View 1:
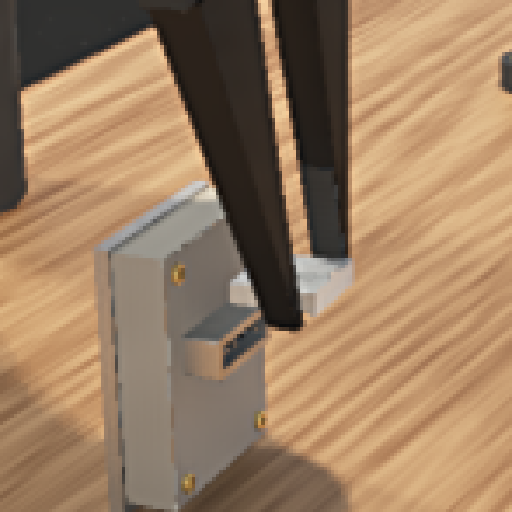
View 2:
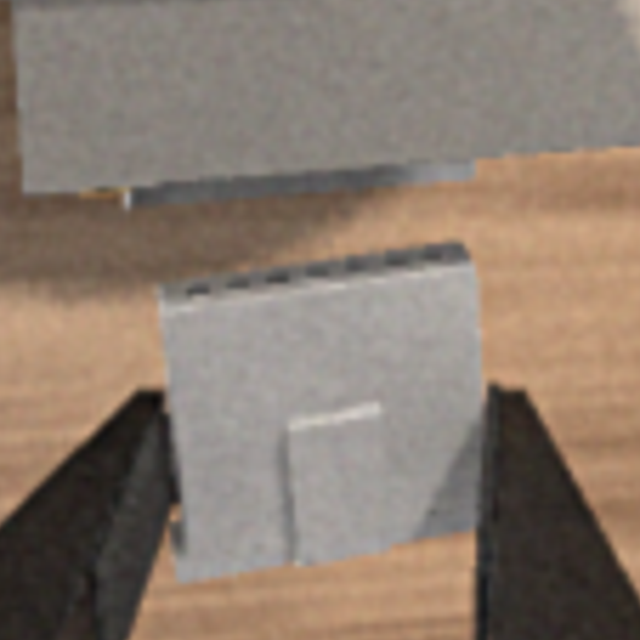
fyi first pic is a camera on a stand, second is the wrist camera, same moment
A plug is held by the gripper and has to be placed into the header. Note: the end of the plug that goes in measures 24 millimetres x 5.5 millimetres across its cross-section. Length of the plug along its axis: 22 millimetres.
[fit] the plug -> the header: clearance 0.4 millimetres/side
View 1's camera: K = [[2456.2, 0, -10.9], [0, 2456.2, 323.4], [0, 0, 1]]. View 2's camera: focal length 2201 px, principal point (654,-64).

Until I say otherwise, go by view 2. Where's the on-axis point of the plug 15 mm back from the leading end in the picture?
(330,449)

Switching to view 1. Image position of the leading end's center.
(248,277)

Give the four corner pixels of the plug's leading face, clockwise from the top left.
(228,282), (267,251), (267,272), (229,303)

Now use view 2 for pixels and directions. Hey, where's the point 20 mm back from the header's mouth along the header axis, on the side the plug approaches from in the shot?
(302,390)

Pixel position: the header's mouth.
(296,171)

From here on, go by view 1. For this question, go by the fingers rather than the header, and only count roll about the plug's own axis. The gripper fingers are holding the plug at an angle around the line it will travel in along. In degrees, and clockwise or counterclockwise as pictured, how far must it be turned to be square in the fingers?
14 degrees, counterclockwise

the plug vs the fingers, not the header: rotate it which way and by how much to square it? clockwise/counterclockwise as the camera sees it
counterclockwise, 14°

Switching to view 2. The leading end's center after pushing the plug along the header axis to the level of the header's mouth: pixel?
(316,249)

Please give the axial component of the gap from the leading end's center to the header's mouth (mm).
2

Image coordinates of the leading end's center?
(316,273)

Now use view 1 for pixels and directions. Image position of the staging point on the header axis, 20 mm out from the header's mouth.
(319,351)

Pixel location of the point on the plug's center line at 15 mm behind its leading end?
(306,283)

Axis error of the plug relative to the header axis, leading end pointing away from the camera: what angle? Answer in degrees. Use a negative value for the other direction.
-3

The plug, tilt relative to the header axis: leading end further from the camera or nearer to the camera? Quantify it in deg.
3° nearer

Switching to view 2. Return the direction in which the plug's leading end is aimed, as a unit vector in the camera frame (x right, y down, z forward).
[-0.03, -0.96, -0.26]

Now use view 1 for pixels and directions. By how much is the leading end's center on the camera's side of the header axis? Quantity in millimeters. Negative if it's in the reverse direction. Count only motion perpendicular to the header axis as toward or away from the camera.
8

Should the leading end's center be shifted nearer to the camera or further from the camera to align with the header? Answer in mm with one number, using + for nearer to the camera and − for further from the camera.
-8

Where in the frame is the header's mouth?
(245,341)

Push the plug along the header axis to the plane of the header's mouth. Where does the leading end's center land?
(241,276)

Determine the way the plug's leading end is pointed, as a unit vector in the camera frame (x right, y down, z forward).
[-0.88, -0.12, 0.47]
